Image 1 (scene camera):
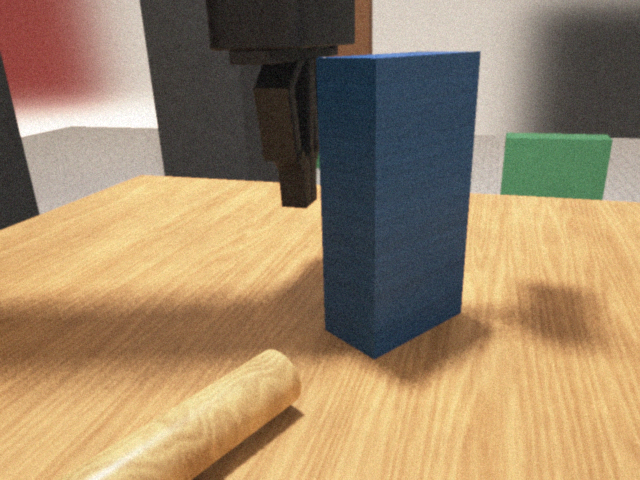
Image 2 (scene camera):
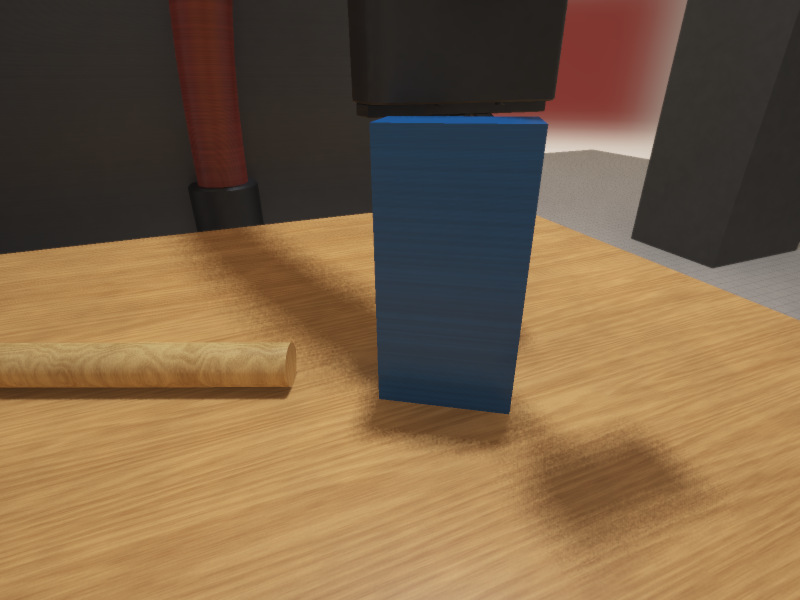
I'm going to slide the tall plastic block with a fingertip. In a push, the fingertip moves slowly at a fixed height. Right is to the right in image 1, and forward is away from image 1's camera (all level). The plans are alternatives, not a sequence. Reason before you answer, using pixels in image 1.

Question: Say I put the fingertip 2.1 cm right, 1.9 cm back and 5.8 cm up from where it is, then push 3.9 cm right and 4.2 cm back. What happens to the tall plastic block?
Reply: Center of mass: [397, 200]
Path: [335, 99] to [431, 107]
The push is 10.8 cm up, and the edge of the base is 1.8 cm past the center of mass.
Tipping takes table friction over about 0.2, and most tables have more.
Answer: It starts to tip over.

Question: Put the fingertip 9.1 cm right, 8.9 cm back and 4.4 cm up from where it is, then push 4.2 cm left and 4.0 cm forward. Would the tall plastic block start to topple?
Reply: Center of mass: [397, 200]
Path: [530, 151] to [402, 136]
The push is 9.5 cm up, and the edge of the base is 1.8 cm past the center of mass.
Tipping takes table friction over about 0.2, and most tables have more.
Answer: Yes.
